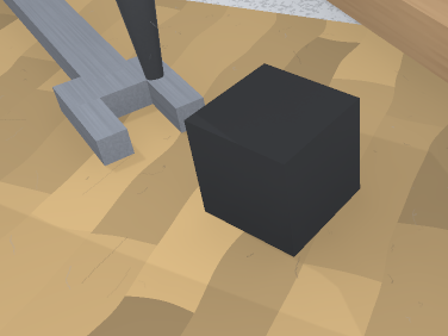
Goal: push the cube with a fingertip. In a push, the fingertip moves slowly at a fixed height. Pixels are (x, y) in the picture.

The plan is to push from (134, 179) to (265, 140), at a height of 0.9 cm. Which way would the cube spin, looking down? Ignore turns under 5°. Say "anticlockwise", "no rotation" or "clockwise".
clockwise
